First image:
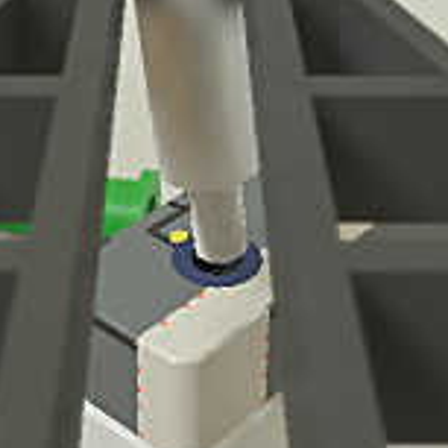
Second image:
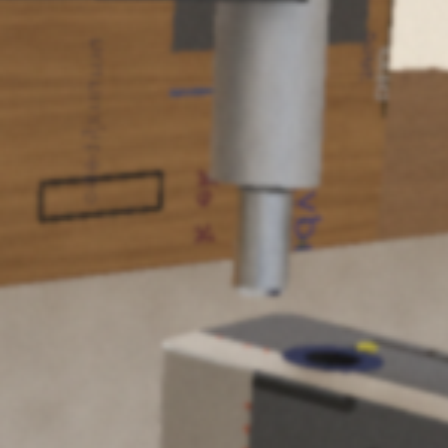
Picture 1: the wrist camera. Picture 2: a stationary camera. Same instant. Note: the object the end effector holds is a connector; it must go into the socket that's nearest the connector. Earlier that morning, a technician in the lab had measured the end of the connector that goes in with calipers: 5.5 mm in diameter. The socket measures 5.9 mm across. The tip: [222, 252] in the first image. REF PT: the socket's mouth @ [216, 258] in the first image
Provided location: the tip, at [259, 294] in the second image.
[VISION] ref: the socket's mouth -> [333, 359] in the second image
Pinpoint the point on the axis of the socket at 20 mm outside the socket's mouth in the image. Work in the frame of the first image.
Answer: [219, 99]

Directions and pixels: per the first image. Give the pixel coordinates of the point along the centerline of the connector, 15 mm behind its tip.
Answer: [206, 127]

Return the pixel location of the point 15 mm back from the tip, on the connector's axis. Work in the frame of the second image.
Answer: [266, 140]

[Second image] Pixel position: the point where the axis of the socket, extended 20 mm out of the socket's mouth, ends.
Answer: [347, 160]

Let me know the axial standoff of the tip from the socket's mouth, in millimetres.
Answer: 6

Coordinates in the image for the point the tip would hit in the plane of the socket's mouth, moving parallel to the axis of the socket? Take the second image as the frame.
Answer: [255, 356]

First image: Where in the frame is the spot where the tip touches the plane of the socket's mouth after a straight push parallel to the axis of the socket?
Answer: [221, 302]

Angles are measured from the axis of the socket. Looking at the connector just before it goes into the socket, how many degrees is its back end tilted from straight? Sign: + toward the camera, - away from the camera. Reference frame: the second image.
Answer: -7°

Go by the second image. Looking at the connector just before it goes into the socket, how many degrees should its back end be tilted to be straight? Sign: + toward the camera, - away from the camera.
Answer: +7°

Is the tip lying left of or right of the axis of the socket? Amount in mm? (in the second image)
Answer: 8 mm left

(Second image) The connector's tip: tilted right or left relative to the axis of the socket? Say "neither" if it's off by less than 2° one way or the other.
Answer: neither

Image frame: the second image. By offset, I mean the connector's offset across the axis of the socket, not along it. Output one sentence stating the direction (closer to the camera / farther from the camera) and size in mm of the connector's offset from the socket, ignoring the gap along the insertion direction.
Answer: The connector is 1 mm closer to the camera.

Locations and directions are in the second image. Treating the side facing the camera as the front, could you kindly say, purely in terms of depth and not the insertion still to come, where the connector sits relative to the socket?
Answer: In front of it
